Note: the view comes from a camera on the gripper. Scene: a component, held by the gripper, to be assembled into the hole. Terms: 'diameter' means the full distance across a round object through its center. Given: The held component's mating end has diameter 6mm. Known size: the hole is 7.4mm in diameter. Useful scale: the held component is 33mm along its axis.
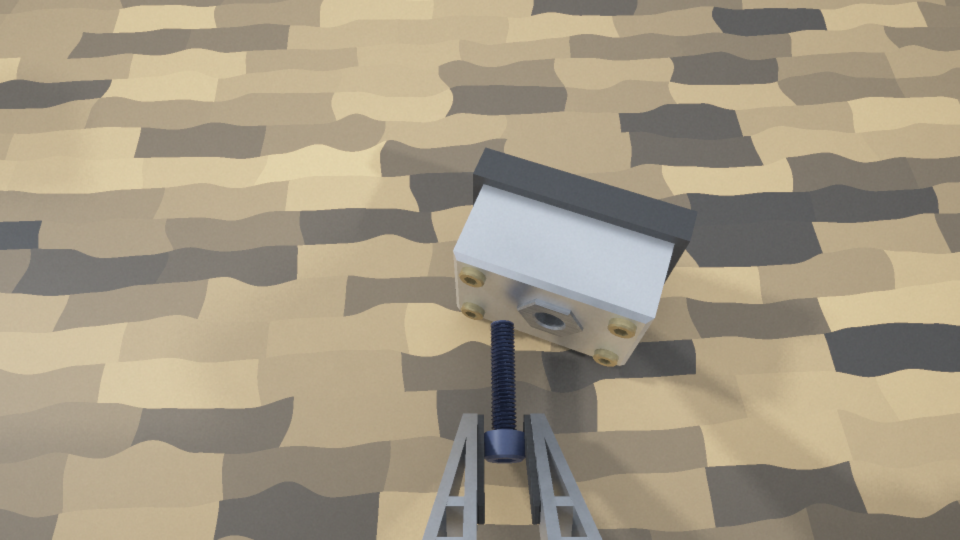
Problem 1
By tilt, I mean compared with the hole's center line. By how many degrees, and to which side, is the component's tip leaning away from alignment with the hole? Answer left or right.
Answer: 20.8 degrees, left
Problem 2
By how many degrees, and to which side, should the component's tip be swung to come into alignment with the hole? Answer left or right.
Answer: 20.8 degrees, right
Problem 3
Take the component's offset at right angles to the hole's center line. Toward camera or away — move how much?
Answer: 5.5 mm toward the camera.
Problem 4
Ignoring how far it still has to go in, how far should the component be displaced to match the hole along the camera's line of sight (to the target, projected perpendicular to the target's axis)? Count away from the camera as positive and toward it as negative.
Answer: -5.5 mm
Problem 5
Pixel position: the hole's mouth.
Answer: (548,321)
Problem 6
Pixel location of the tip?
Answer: (502,324)
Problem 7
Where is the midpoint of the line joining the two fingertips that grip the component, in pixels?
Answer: (503,423)
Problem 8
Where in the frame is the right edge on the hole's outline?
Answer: (563,326)
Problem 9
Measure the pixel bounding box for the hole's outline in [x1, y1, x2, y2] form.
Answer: [534, 313, 563, 329]
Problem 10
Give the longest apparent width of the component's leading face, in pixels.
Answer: 23 px
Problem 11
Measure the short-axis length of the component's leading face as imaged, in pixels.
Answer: 8 px
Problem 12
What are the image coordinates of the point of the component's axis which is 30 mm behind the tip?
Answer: (504,448)
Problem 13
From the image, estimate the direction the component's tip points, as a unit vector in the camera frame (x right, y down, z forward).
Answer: [0.00, -0.90, 0.44]
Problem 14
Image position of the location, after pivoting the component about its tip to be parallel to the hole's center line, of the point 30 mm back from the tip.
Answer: (457,439)
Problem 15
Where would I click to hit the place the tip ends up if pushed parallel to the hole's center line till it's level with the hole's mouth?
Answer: (505,314)
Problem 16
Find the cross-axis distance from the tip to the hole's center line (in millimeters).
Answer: 11.6 mm
